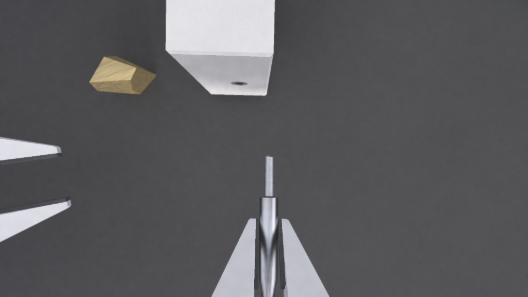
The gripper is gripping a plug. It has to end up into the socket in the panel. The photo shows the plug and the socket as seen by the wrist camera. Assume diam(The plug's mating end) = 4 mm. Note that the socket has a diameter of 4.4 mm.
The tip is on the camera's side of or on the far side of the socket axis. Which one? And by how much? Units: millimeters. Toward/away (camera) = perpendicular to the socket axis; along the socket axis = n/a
camera's side, 10.9 mm

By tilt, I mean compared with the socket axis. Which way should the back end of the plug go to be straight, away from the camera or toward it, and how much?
Away from the camera, 8.0 degrees.

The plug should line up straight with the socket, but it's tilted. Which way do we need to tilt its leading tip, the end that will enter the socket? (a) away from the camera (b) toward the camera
b
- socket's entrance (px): (239, 83)
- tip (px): (269, 155)
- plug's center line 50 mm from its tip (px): (268, 274)
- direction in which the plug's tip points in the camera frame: [0.01, -0.99, 0.10]
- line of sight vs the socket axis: 77.3°
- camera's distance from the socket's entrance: 12.2 cm
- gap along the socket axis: 33.8 mm
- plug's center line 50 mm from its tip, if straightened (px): (266, 266)
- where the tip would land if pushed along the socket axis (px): (271, 78)
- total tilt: 8.0°
